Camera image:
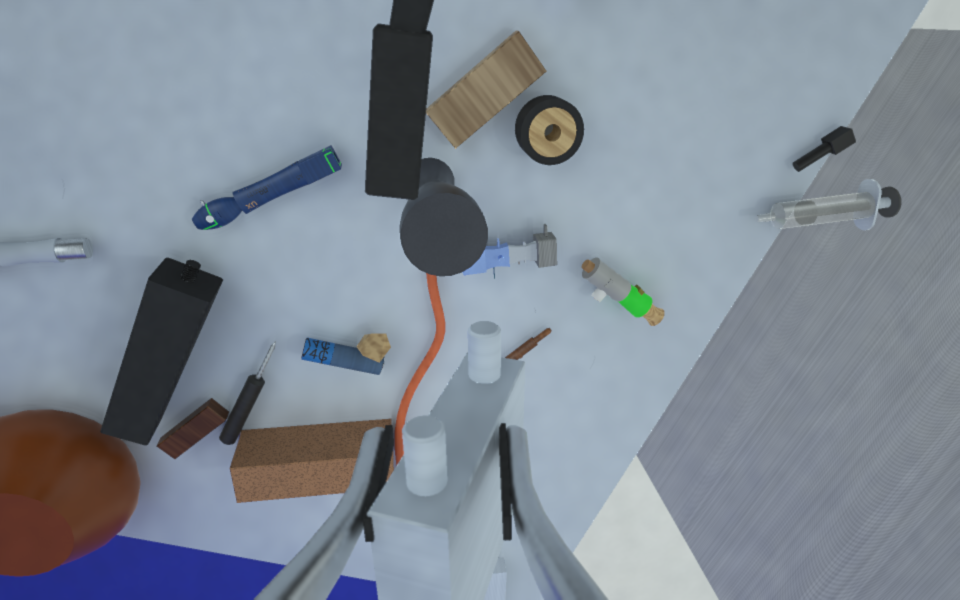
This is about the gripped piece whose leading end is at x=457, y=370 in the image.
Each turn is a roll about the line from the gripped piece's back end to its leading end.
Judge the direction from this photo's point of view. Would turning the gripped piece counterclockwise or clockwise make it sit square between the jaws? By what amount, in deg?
17° counterclockwise
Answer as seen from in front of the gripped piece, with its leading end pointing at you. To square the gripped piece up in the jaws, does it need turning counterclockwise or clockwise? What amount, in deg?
17° counterclockwise
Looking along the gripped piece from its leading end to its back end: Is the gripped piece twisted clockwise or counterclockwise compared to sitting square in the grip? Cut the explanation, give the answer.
Clockwise
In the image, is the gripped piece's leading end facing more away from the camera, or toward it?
Toward
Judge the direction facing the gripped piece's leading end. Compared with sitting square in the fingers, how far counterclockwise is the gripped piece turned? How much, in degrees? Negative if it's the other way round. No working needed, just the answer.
-17
